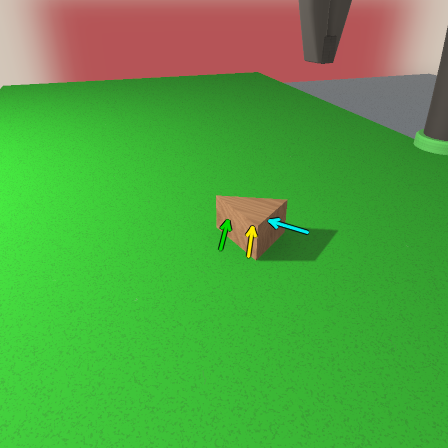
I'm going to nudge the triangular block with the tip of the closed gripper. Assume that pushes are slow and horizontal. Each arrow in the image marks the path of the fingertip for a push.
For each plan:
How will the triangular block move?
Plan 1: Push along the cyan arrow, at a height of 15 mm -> It slides, and turns counterclockwise by about 25° (seen from above).
